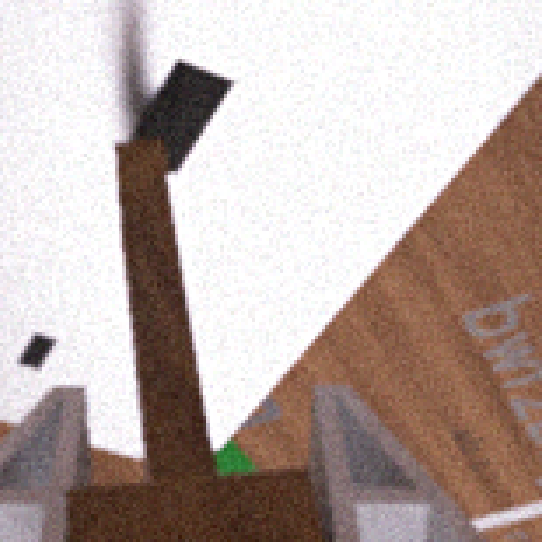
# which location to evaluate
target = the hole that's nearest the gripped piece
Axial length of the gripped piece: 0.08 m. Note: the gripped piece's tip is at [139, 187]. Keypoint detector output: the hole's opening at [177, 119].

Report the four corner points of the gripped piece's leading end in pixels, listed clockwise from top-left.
[120, 144], [154, 141], [157, 227], [125, 229]
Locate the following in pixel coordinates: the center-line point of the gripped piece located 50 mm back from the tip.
[181, 497]
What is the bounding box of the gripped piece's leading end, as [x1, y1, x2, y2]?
[120, 141, 157, 229]
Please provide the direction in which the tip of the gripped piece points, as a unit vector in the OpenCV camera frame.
[-0.11, -0.70, 0.71]
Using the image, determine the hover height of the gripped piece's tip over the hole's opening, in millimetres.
6 mm
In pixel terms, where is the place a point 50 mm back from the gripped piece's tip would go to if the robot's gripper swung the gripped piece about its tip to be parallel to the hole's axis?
[124, 532]
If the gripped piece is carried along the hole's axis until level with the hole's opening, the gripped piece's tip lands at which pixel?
[141, 155]
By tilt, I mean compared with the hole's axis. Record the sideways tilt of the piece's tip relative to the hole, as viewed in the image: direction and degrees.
Left, 6.3°
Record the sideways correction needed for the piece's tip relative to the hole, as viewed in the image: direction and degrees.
Right, 6.3°
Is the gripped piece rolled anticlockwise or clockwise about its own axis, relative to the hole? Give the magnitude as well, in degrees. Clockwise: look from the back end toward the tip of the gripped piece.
Anticlockwise, 26.0°
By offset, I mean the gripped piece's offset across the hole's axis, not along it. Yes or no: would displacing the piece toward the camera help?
Yes
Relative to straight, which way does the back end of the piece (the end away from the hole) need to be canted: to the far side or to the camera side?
Far side
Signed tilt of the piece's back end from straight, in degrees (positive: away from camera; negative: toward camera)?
-6.6°
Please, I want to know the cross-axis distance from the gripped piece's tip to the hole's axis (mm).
8 mm
